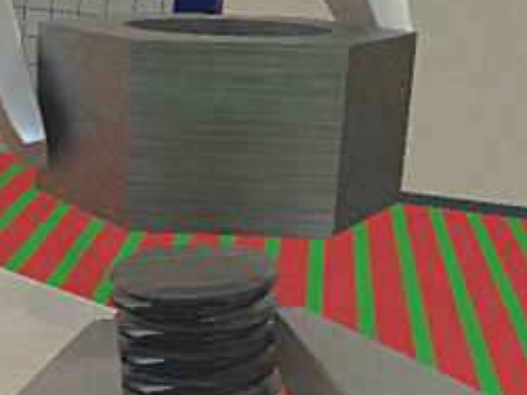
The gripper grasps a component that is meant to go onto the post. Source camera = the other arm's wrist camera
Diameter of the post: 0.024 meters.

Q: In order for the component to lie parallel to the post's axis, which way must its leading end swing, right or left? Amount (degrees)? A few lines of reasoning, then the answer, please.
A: Leading end at (216, 197)
20 mm back along its center line: (226, 30)
If it were straight, that would be at (209, 30)
The difference has a component of 16.6 px right
At about 8.6 px/mm, that's 16.6 / 8.6 = 1.9 mm
Its back end leans asin(1.9 / 20) = 5° that way, so its leading end points left
So: 5° right

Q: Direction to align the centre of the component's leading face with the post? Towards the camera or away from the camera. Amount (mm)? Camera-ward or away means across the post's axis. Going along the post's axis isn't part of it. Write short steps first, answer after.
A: Leading end at (216, 197), post at (192, 263)
Gap along the axis ≈ 12.3 mm
Pushed straight on, it lands at (220, 294)
Its miss has a component of 31.3 px towards the camera
Scale that way ≈ 2.17 px/mm
Offset = 31.3 / 2.17 = 14.4 mm
So: 14.4 mm away

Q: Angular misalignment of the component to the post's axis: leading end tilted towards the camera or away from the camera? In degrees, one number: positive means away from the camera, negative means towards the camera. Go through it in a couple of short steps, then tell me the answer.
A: If it were straight, the component would be seen about 77° from end-on
It's seen about 78° from end-on
Its back end leans 78 - 77 = 1° away from the camera, so its leading end points towards the camera
So: -1

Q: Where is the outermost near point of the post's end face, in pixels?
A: (192, 287)

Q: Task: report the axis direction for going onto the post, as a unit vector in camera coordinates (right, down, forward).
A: [0.07, 0.95, 0.30]

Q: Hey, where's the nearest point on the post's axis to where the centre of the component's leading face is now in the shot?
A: (188, 175)
